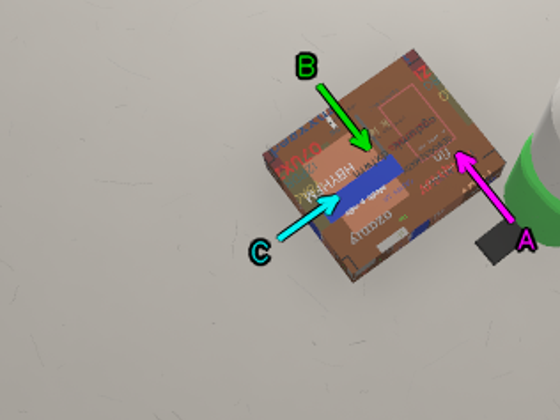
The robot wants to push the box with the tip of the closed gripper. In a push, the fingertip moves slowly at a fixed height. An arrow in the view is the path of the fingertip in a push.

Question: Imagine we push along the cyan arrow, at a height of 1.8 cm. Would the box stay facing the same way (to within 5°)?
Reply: Yes.
